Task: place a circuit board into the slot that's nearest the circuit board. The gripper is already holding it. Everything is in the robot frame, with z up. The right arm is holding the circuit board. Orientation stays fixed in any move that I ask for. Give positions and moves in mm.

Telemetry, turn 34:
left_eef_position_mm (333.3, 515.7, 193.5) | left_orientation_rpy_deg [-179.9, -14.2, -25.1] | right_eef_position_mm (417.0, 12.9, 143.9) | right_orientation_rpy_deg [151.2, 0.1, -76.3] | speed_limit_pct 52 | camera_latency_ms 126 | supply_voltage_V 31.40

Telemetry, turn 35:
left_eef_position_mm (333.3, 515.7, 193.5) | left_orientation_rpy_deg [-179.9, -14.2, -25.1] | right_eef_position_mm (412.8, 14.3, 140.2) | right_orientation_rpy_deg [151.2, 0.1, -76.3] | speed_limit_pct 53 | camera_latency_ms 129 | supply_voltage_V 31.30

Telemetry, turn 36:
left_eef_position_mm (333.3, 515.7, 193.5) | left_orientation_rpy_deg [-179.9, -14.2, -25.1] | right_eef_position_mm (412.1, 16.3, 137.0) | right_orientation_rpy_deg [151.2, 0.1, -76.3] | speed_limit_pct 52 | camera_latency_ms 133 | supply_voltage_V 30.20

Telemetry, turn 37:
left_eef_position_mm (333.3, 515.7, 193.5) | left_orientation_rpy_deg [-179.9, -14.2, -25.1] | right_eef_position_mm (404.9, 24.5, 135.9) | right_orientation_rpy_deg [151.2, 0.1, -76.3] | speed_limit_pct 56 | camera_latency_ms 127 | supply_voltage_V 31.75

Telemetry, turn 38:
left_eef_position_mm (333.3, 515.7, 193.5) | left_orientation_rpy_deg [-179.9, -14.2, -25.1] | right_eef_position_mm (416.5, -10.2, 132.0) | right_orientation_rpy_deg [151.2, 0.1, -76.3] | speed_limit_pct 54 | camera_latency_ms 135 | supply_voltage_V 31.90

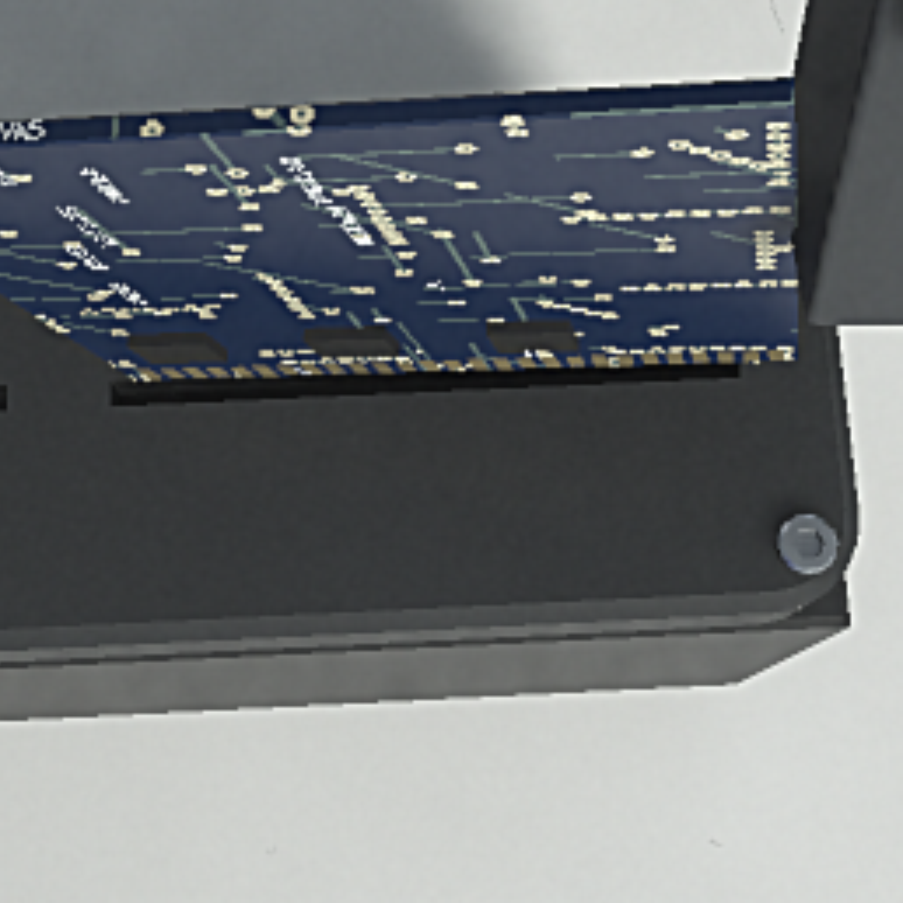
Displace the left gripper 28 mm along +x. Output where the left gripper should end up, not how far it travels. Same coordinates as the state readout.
(361.3, 515.7, 193.5)
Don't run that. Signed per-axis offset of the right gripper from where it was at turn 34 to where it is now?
(-0.5, -23.1, -11.9)
